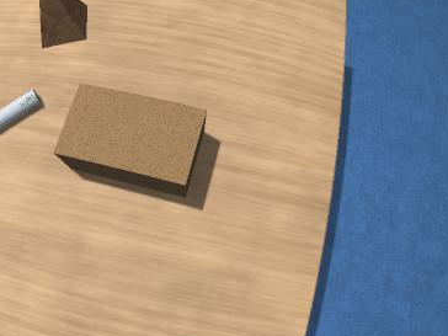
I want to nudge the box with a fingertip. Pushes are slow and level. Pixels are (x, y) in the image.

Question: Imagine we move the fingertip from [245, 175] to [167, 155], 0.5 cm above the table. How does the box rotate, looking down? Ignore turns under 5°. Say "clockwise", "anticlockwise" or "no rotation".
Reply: no rotation
